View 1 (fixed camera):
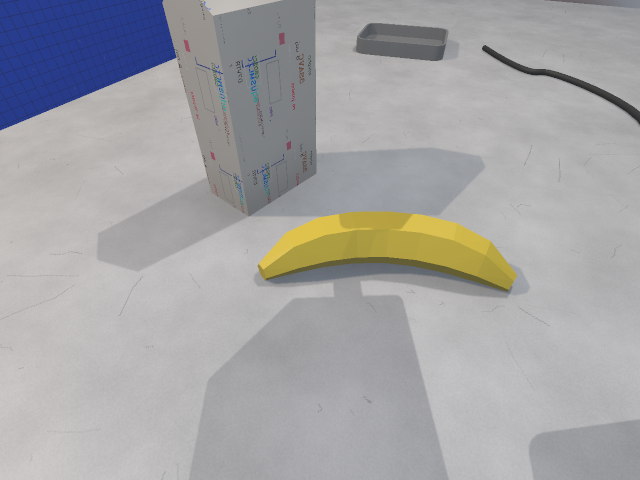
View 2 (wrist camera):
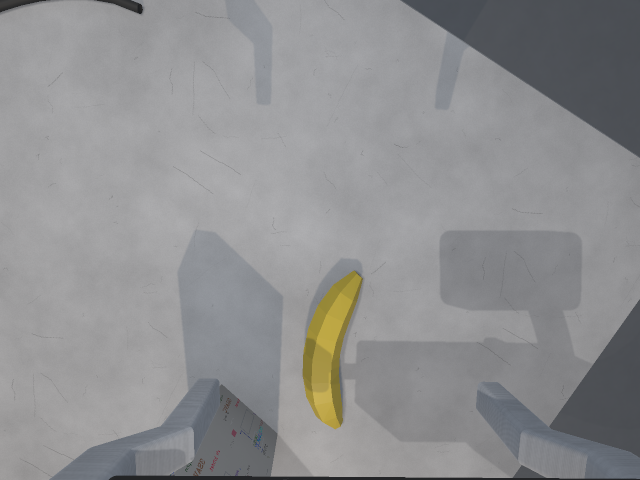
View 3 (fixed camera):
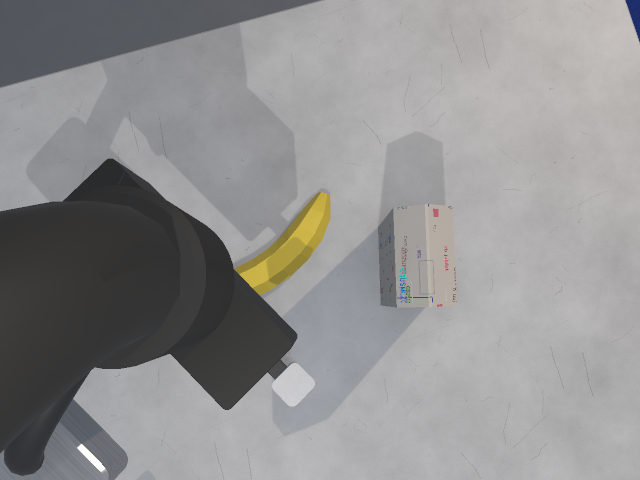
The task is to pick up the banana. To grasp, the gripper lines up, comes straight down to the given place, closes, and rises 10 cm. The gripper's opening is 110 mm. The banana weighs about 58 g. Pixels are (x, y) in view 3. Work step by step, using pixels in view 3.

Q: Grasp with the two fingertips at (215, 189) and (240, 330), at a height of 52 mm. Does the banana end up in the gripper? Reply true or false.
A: Way in: clear.
Between the pads: nothing. They close 27 mm short of it.
Answer: false
